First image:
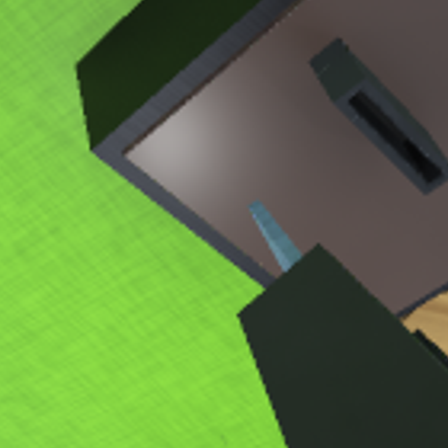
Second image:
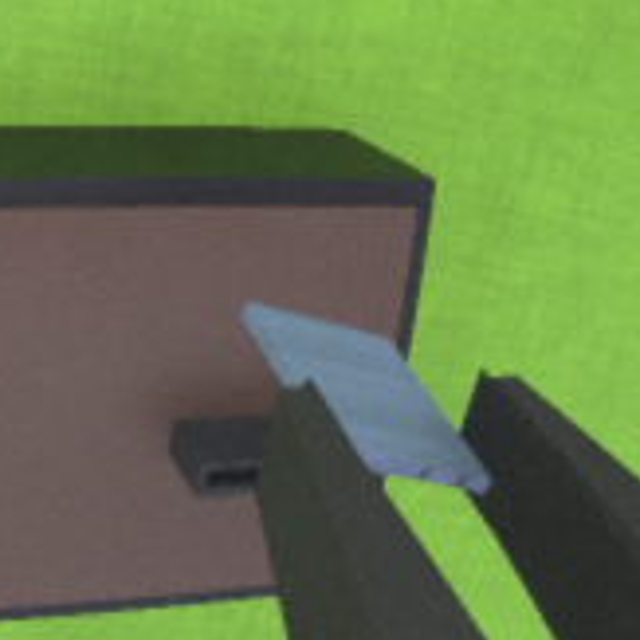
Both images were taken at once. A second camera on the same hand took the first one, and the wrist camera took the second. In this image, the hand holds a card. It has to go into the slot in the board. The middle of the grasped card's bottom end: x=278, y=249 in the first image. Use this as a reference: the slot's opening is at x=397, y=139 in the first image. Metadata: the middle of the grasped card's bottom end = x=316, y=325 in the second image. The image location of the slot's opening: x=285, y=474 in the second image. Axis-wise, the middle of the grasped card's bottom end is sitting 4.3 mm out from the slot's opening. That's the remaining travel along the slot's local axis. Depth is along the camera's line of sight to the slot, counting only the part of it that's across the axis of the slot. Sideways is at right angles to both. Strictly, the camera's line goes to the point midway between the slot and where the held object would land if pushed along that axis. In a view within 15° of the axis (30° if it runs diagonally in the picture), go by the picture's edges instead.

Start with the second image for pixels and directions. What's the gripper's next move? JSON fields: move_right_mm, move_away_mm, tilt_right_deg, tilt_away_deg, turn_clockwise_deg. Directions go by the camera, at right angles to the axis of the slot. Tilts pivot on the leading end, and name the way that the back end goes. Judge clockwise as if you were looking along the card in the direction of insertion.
{"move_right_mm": -17.4, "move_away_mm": 18.6, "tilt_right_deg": 7, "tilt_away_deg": -7, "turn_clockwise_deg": -16}
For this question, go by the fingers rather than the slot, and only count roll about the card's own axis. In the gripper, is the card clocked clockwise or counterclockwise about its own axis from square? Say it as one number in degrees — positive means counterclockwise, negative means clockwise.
-16
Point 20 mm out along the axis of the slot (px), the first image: x=445, y=214
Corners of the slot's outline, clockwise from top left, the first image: x=347, y=102, x=362, y=91, x=443, y=175, x=429, y=184
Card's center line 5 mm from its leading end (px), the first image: x=290, y=265
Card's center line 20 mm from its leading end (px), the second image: x=375, y=412
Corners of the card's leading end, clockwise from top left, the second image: x=246, y=300, x=387, y=337, x=380, y=349, x=239, y=313
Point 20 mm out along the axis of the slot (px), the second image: x=340, y=545
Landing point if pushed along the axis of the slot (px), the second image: x=303, y=314
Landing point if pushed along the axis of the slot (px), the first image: x=272, y=234
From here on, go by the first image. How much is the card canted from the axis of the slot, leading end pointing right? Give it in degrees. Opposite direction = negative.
-10
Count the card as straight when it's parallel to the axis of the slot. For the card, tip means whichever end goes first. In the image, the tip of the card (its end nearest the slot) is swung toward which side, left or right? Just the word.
left
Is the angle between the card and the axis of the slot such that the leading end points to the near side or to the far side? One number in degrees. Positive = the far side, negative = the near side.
3
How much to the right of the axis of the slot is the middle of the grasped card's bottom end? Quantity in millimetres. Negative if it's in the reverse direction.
-24.4
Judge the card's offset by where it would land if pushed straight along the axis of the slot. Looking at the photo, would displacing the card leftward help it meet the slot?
No
